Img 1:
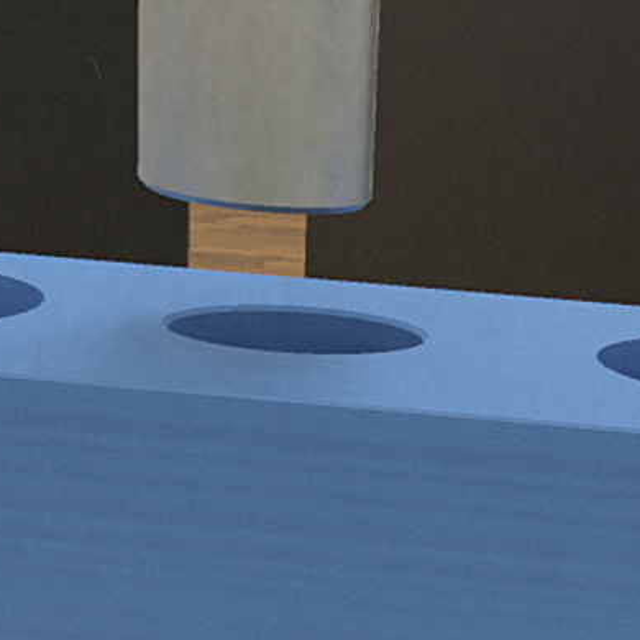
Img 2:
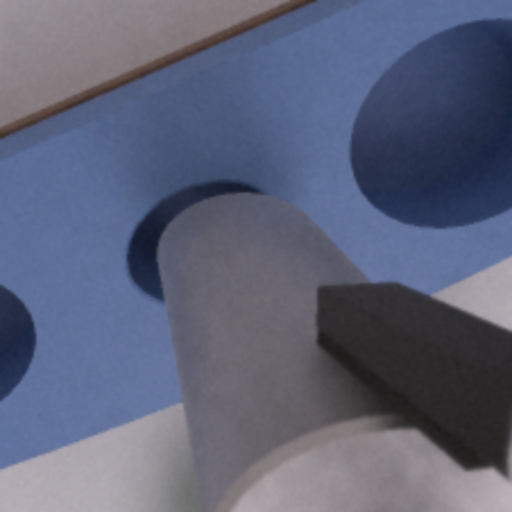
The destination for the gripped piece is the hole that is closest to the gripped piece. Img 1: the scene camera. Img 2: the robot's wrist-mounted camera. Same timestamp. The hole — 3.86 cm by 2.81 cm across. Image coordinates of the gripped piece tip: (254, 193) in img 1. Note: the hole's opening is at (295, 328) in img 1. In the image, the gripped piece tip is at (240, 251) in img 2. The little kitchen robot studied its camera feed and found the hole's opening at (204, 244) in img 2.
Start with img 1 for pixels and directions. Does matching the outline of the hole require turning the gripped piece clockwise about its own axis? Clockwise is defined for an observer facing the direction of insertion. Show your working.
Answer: Across its tip, its midline runs from (161, 177) to (352, 211)
Matched to the hole, that would run from (139, 184) to (369, 203)
So it's rolled about 23° clockwise
So: no
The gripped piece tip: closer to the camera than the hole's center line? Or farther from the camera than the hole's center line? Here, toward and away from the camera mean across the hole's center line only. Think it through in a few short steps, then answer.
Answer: Img 1: tip at (254, 193), hole at (295, 328)
Img 2: tip at (240, 251), hole at (204, 244)
Let g be the gap along the axis, d the offset away from img 1's camera, and s the offset to the right in img 1
s ≈ -6.6 mm
In img 1 it looks 19.5 mm out along the axis: 0.97 g + 0.24 d = 19.5
In img 2 it looks 4.7 mm out along the axis: 0.24 g + 0.95 d + 0.2 s = 4.7
Solving: g = 19.8 mm, d = 1.3 mm
So: farther
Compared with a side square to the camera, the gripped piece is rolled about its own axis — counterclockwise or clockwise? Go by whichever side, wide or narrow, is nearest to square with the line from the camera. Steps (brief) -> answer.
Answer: Across its tip, its midline runs from (161, 177) to (352, 211)
Square to the camera, that would run from (135, 188) to (371, 198)
So it's rolled about 36° clockwise
So: clockwise
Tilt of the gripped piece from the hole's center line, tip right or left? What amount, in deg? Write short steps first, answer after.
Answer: Tip at (254, 193)
20 mm back along its center line: (257, 56)
If it were straight, that would be at (257, 56)
The difference has a component of 0.3 px right
At about 7.01 px/mm, that's 0.3 / 7.01 = 0.0 mm
Its back end leans asin(0.0 / 20) = 0° that way
So: 0°
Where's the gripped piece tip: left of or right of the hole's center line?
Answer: left
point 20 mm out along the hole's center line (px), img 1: (299, 196)
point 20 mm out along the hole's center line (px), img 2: (213, 264)
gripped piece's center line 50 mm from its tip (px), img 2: (274, 315)
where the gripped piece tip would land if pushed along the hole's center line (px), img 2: (230, 232)
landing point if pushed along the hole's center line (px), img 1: (251, 324)
